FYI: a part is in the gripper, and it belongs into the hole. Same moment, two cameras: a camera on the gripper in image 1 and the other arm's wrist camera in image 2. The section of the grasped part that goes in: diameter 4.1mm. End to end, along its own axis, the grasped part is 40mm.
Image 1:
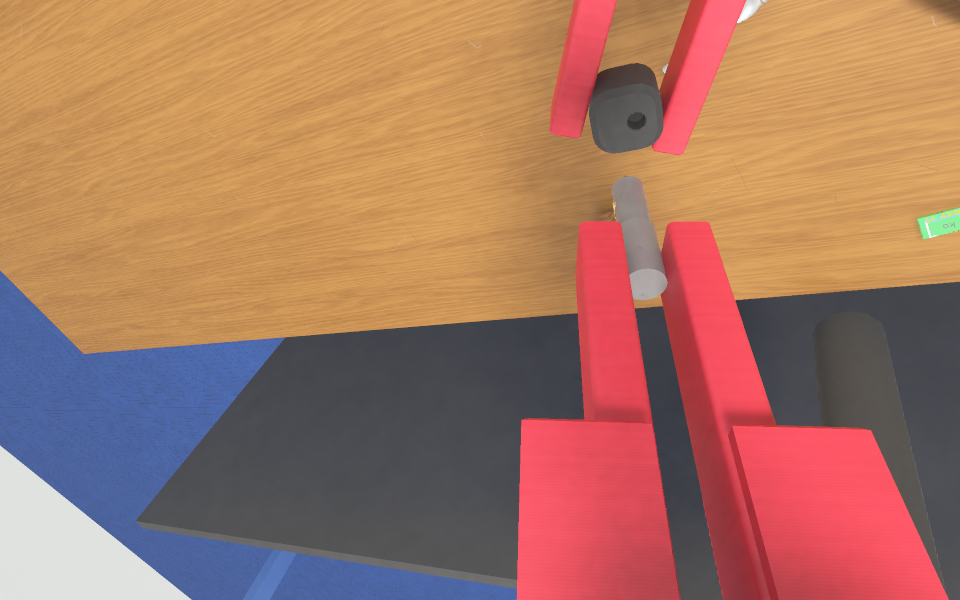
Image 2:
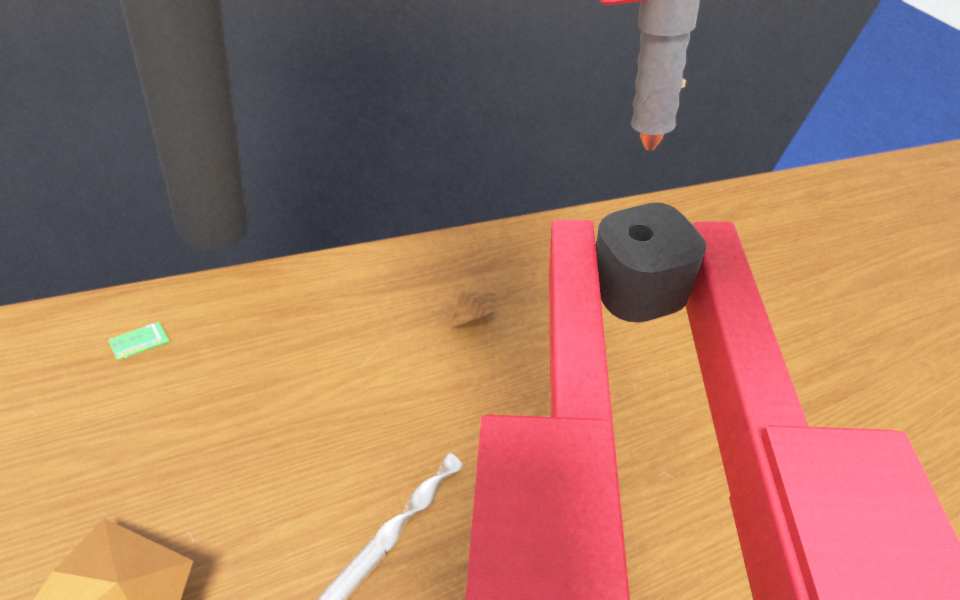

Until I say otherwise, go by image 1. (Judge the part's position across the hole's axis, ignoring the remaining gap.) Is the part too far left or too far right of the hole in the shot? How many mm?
Left, 4.6 mm

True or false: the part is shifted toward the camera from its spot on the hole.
False

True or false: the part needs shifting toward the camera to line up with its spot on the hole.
True

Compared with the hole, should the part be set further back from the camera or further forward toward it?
Further forward

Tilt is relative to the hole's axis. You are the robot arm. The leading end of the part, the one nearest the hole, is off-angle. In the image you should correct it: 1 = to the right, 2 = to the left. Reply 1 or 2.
1

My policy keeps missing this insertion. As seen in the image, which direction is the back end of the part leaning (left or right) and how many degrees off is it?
Right, 2.2 degrees

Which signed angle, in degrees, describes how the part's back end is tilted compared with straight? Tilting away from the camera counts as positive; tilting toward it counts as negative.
+4.1°

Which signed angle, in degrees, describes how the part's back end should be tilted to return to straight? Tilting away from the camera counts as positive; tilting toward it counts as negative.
-4.1°

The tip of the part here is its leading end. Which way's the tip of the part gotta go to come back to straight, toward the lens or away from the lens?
Away
